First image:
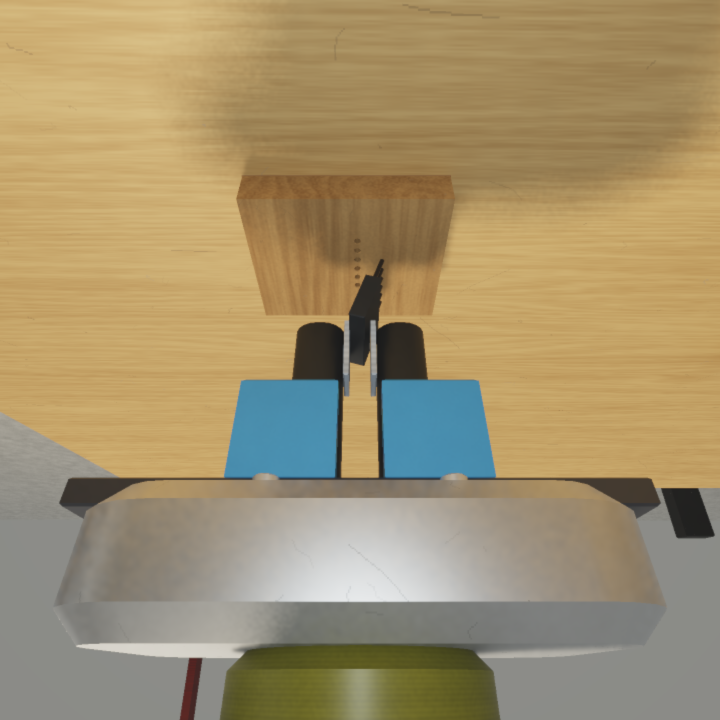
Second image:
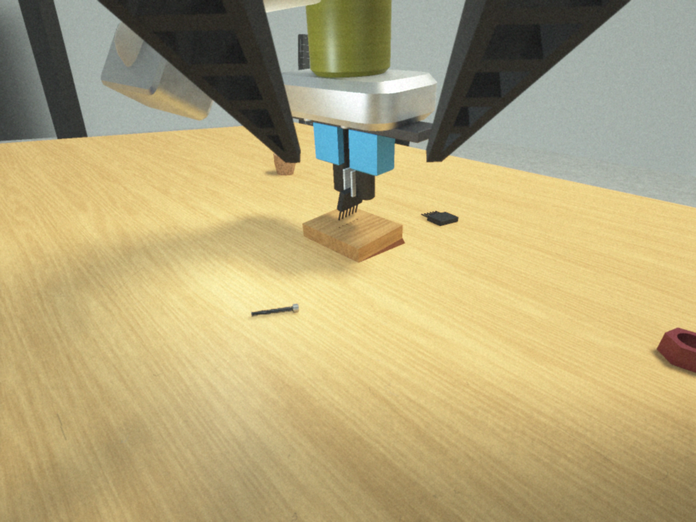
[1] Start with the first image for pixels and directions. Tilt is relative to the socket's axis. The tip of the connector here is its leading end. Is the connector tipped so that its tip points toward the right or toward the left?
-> Its tip points toward the right.
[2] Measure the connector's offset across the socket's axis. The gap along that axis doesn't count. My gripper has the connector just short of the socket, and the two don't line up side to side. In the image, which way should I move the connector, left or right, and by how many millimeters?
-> Left, 7 mm
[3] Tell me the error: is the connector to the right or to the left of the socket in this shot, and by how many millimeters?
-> To the right, 7 millimeters
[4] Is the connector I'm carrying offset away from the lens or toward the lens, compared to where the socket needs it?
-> It's offset away from the lens.
